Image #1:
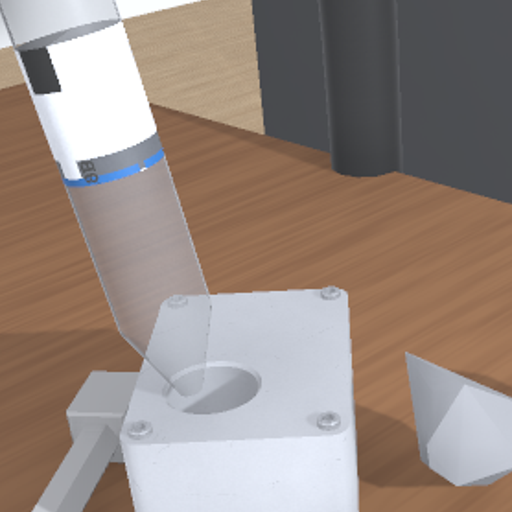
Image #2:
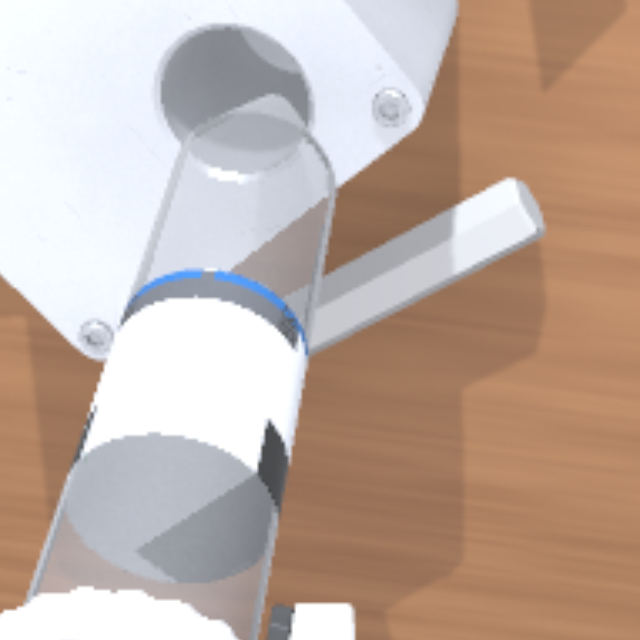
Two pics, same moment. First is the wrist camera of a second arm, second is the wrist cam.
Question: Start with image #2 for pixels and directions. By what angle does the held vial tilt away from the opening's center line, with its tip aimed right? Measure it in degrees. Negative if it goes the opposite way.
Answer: -3
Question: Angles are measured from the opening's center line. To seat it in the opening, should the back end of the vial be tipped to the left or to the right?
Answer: left
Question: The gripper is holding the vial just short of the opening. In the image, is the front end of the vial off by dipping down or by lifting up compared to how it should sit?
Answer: up
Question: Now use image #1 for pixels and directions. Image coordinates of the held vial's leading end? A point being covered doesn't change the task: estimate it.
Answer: (191, 390)
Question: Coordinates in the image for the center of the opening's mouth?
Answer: (212, 386)
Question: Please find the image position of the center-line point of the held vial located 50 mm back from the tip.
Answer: (132, 221)
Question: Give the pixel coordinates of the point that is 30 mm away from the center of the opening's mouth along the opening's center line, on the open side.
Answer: (197, 291)
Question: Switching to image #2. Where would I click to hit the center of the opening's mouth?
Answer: (233, 104)
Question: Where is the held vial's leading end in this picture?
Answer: (274, 111)
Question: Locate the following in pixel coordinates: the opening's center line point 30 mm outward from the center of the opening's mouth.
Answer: (189, 170)
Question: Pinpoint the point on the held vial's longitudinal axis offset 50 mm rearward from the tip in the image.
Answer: (229, 284)
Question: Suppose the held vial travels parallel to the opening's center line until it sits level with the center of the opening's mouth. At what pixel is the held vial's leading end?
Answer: (277, 105)
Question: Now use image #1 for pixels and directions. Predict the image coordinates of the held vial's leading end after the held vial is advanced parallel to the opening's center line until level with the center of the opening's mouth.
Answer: (192, 399)
